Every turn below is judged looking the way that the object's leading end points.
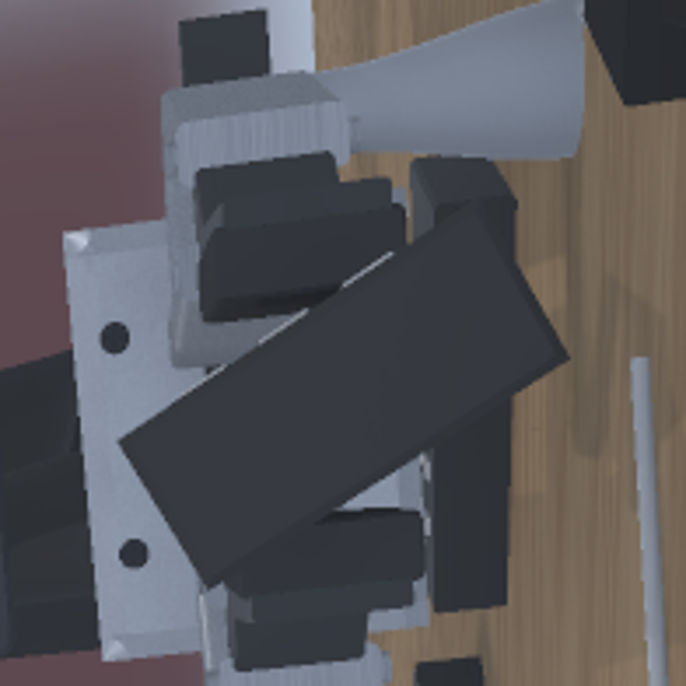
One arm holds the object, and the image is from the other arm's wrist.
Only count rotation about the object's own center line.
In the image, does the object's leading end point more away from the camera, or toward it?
toward

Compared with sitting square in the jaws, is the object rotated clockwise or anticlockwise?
clockwise
